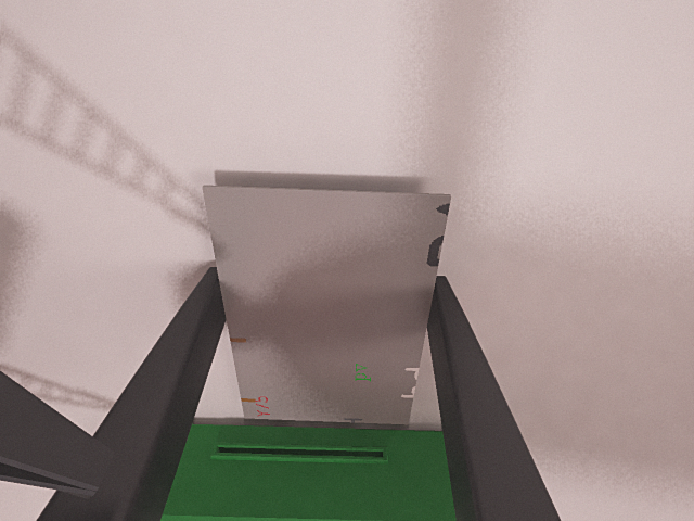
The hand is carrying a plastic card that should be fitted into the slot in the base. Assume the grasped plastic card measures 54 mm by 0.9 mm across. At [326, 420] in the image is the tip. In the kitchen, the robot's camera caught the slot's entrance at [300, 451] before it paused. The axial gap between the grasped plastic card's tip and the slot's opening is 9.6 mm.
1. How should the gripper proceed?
Shift the plastic card 8.9 mm left and 4.6 mm to the near side. Then slide it straight in.
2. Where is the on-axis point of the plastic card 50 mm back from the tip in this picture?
[326, 310]
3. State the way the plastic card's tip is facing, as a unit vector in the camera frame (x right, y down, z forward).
[-0.03, 0.79, 0.61]
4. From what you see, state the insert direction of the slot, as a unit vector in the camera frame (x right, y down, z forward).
[-0.03, 0.79, 0.61]
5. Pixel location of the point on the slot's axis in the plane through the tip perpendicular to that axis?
[299, 435]
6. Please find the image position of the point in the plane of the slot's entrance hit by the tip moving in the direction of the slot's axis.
[326, 437]
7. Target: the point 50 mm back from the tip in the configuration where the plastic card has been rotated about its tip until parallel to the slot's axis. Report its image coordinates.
[326, 310]
